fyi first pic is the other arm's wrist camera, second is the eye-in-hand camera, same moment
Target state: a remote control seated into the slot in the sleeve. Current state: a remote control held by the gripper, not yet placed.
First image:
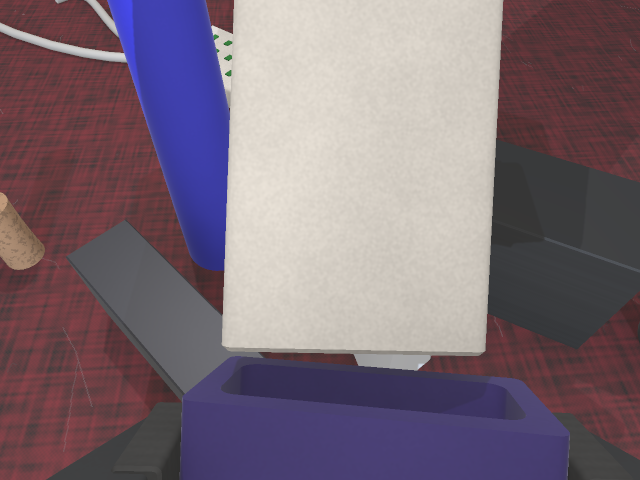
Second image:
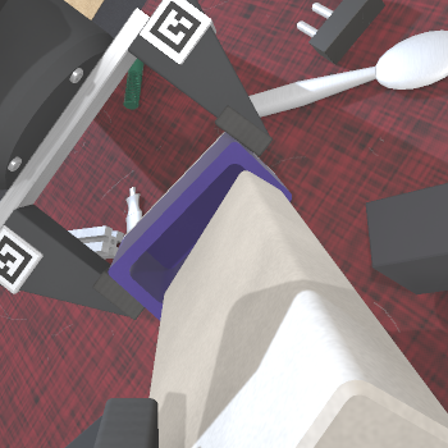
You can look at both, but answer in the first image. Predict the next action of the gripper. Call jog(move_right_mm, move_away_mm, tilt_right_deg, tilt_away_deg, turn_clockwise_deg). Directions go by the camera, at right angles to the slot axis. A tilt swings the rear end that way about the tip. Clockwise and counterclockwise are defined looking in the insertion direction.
jog(3.4, -6.7, 0, 0, 12)
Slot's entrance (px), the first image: (367, 388)
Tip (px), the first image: (351, 344)
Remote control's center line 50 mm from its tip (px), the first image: (362, 82)
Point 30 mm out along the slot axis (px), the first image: (375, 219)
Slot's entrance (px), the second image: (199, 235)
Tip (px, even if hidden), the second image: (222, 246)
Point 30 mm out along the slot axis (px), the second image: (199, 264)
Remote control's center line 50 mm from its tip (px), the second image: (232, 309)
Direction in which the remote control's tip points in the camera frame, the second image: [0.01, -0.17, 0.99]
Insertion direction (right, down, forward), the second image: [0.01, -0.17, 0.99]
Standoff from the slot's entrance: 5.9 mm
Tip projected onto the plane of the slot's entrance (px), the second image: (221, 240)
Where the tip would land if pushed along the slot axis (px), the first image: (350, 375)
